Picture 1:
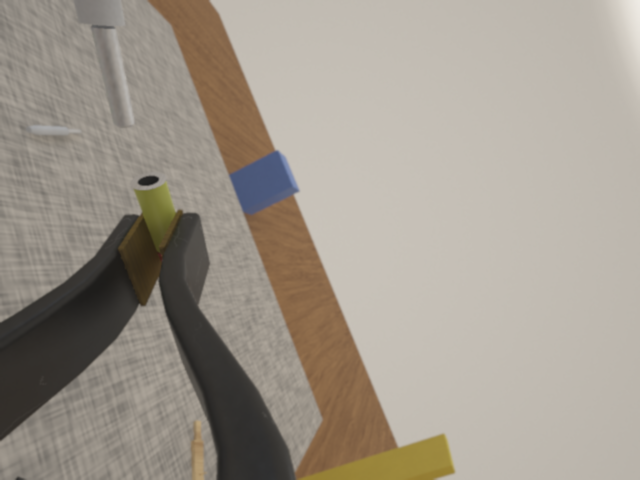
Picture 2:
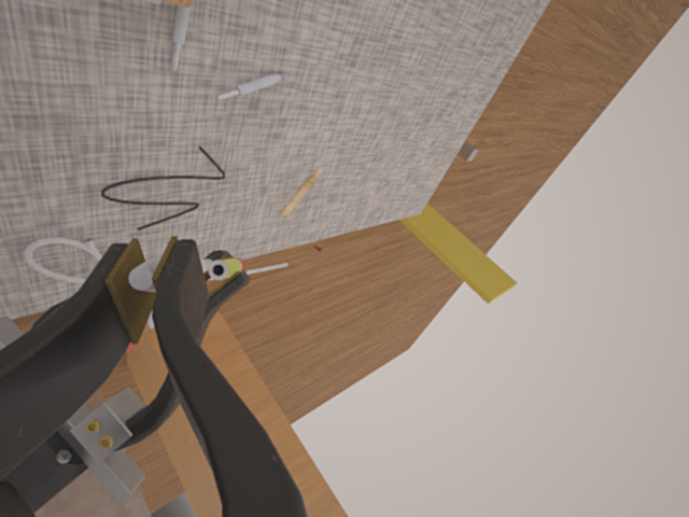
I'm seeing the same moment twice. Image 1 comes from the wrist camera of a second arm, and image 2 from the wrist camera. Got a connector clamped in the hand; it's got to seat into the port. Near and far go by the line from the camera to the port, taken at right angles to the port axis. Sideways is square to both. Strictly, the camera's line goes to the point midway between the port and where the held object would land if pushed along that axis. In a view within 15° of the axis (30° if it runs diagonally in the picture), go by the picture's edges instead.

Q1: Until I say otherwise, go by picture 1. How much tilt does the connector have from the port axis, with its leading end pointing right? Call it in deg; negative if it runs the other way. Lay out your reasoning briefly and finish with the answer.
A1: Leading end at (125, 125)
20 mm back along its center line: (99, 10)
If it were straight, that would be at (84, 11)
The difference has a component of 15.3 px right
At about 6.54 px/mm, that's 15.3 / 6.54 = 2.3 mm
Its rear end leans asin(2.3 / 20) = 7° that way, so its leading end points left
Answer: -7
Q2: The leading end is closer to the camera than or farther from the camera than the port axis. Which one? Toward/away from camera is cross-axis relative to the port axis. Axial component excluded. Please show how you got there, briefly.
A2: Picture 1: leading end at (125, 125), port at (148, 180)
Picture 2: leading end at (207, 264), port at (218, 270)
Let g be the gap along the axis, d the offset away from picture 1's camera, and s the offset to the right in picture 1
s ≈ -0.8 mm
In picture 1 it looks 11.7 mm out along the axis: 0.88 g + 0.48 d = 11.7
In picture 2 it looks -2.7 mm across the axis (down is positive): -0.78 d + 0.62 s = -2.7
Solving: g = 11.8 mm, d = 2.8 mm
Answer: farther
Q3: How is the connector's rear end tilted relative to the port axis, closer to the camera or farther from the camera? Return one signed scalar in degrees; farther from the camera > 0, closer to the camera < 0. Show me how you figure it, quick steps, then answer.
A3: If it were straight, the connector would be seen about 69° from end-on
It's seen about 74° from end-on
Its rear end leans 74 - 69 = 5° farther from the camera, so its leading end points closer to the camera
Answer: 5
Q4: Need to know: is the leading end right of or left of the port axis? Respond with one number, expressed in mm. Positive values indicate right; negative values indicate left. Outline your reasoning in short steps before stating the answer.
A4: Leading end at (125, 125), port at (148, 180)
Gap along the axis ≈ 11.8 mm
Pushed straight in, it lands at (142, 176)
Its miss has a component of 4.0 px left
Scale that way ≈ 4.82 px/mm
Offset = 4.0 / 4.82 = 0.8 mm
Answer: -0.8
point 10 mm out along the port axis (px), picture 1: (134, 138)
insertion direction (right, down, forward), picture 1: [-0.02, 0.76, 0.65]
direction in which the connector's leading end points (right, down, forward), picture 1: [-0.09, 0.83, 0.56]
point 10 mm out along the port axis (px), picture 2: (208, 272)
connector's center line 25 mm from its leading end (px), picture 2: (186, 269)
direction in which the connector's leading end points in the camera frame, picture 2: [-0.12, -0.03, 0.99]
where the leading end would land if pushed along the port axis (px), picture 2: (219, 262)
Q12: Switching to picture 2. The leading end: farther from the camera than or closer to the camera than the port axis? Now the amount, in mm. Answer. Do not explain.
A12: 1.0 mm closer
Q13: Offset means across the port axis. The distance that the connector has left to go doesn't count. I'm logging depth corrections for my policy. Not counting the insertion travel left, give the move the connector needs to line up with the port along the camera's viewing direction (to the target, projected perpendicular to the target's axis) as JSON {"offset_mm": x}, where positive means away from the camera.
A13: {"offset_mm": 1.0}
